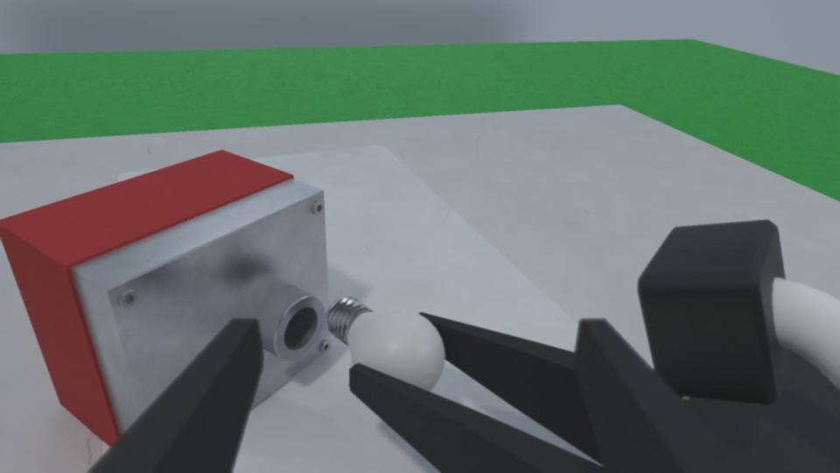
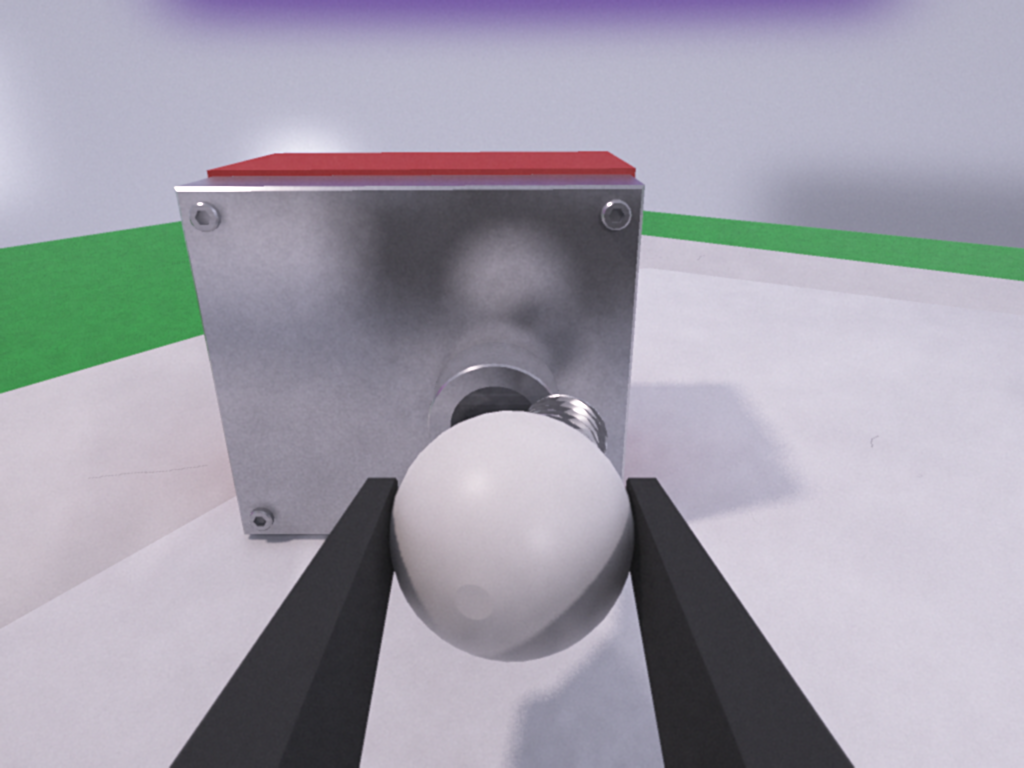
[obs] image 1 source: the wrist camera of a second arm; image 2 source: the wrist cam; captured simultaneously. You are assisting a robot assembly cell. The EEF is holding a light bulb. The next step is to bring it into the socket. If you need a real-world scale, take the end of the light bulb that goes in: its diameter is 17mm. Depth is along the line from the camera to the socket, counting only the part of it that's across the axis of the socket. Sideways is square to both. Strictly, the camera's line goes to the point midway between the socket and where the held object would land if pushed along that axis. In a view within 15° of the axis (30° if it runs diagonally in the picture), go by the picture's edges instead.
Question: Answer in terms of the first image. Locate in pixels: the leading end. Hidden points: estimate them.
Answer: (342, 314)
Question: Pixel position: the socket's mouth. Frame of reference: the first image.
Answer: (301, 328)
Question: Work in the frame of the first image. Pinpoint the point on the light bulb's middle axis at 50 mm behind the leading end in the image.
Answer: (421, 373)
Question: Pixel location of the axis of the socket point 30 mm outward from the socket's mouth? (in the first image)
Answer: (359, 359)
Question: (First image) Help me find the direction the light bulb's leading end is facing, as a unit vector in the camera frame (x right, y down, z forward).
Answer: [-0.64, -0.30, 0.71]
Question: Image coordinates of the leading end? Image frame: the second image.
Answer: (564, 434)
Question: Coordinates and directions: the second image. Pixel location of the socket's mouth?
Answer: (495, 427)
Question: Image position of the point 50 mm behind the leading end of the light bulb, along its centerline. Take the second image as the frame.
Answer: (483, 584)
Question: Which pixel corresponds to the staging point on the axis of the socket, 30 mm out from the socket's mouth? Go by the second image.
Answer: (490, 512)
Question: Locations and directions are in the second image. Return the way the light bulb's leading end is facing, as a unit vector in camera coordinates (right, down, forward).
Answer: [0.27, -0.29, 0.92]
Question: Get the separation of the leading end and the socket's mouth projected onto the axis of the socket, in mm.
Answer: 9.5 mm
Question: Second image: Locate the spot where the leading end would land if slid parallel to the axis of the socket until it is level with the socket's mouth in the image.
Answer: (561, 412)
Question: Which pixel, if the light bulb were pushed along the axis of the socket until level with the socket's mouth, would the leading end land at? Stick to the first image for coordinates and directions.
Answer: (324, 306)
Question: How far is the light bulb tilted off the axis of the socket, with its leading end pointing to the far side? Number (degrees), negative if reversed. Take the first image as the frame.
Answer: 15
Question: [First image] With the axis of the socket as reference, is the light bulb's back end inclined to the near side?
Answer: yes
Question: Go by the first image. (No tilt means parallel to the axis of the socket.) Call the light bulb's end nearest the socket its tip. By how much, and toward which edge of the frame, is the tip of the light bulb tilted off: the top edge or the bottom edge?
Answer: 7° toward the top edge
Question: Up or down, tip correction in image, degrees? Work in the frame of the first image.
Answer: Down 7°
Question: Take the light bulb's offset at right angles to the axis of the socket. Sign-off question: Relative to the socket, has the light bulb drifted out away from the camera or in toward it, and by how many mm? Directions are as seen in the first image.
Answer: Out away from the camera, 6.7 mm
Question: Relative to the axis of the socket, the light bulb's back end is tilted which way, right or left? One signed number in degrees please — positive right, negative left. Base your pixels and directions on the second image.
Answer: -15
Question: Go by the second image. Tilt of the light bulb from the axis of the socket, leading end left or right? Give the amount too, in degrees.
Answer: right, 15°
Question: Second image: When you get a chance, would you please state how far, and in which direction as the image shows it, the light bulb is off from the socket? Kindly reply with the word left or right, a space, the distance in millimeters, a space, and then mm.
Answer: right 13.5 mm
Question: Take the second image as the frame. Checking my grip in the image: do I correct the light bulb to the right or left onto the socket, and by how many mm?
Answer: Left, 13.5 mm
